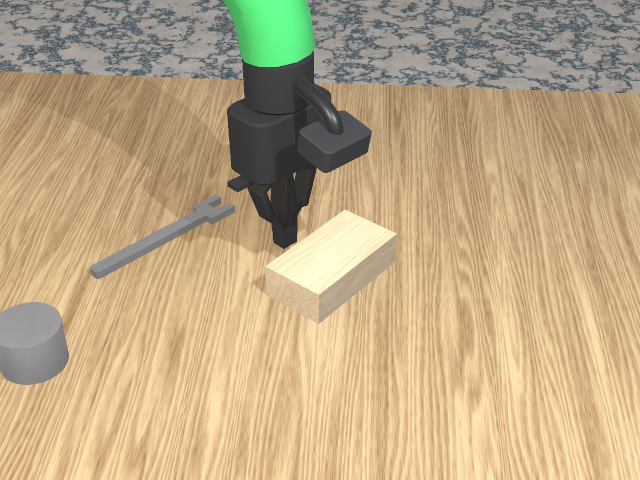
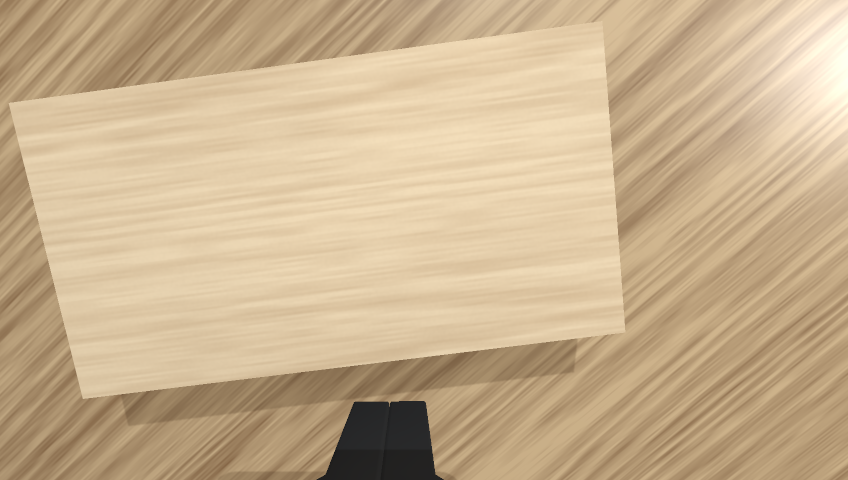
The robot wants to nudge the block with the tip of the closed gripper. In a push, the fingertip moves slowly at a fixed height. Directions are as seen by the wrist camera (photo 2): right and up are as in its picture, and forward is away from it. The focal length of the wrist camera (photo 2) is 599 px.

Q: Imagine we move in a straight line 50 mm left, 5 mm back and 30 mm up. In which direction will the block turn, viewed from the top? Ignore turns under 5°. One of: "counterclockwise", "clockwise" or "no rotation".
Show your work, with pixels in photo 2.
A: The push goes from (390, 430) to (182, 312).
In photo 2, it goes mostly left.
The center of mass is at (339, 210).
The push's line passes below the center of mass.
Pushing left, below the center of mass, turns it clockwise.
Answer: clockwise
